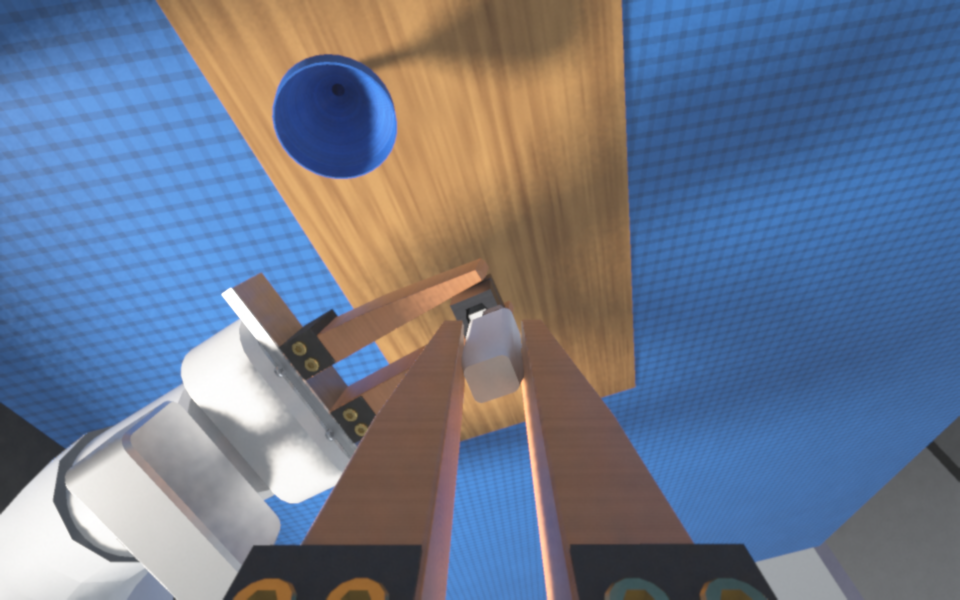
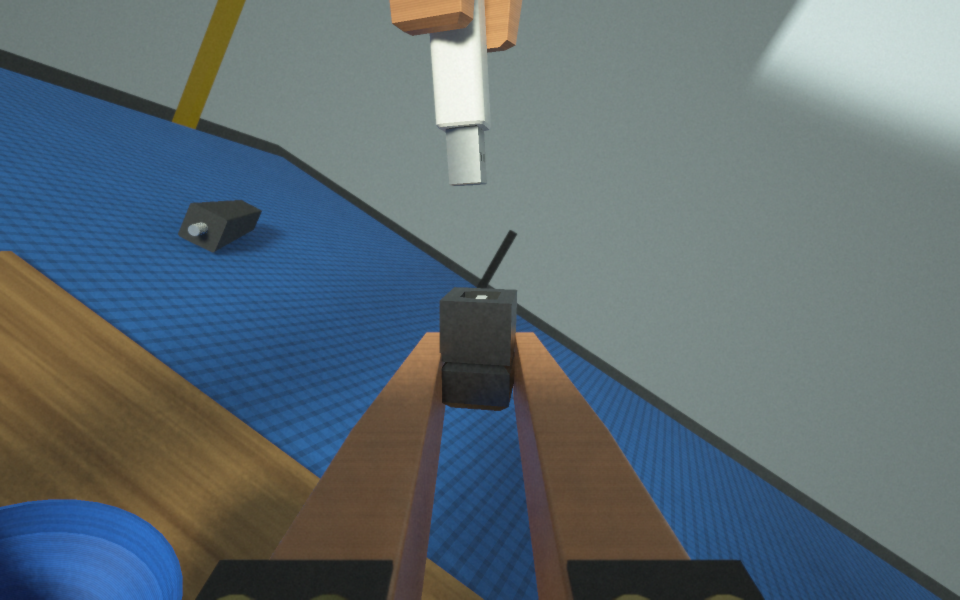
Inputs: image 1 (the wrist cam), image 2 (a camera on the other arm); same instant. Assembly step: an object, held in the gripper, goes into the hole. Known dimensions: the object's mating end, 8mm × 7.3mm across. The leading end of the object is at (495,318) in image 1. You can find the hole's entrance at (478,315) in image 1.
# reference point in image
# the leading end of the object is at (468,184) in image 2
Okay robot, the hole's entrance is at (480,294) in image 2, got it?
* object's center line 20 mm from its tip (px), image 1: (494,339)
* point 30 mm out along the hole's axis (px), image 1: (475,350)
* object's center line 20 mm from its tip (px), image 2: (462,90)
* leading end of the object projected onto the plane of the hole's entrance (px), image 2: (467,287)
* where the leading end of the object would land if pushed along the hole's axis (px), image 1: (495,295)

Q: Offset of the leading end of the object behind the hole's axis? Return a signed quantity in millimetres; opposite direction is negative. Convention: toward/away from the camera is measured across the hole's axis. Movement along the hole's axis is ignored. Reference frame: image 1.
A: -7.7

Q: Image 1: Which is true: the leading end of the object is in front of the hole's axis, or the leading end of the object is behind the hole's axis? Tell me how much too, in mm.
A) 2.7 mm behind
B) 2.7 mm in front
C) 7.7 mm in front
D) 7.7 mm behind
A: C

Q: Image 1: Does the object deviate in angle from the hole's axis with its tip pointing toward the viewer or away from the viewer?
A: away

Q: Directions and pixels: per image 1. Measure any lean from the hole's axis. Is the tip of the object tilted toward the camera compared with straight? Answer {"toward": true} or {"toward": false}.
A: {"toward": false}

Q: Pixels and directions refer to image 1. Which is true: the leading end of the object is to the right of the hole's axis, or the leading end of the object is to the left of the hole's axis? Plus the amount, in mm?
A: 5.7 mm right
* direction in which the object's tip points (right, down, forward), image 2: [0.06, 0.98, 0.19]
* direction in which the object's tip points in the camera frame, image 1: [0.05, -0.23, 0.97]
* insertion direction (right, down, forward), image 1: [0.03, -0.30, 0.95]
